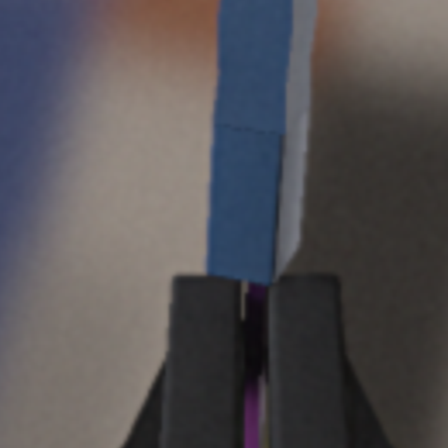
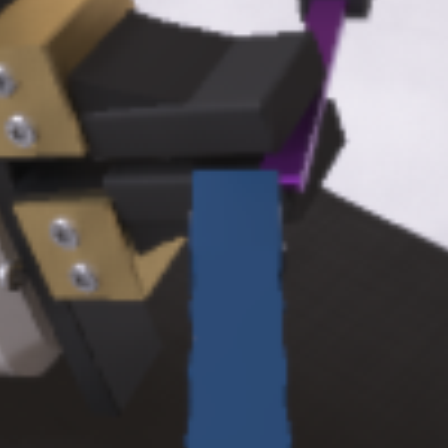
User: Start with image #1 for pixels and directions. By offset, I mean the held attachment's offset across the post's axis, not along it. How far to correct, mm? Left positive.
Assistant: -0.7 mm
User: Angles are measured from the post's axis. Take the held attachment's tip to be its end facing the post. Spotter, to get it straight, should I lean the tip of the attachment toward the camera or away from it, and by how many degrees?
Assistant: Away from the camera, 11°
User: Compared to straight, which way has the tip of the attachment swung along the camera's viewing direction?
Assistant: Toward the camera
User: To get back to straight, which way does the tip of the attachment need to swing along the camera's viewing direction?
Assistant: Away from the camera
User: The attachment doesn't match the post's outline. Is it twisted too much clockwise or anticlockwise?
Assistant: clockwise
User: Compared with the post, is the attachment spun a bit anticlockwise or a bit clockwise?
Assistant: clockwise
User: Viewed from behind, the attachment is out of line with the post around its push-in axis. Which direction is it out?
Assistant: Clockwise
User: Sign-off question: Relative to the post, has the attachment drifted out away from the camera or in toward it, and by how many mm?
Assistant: In toward the camera, 5.3 mm
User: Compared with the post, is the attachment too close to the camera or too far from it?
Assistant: Too close
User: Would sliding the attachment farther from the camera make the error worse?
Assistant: No
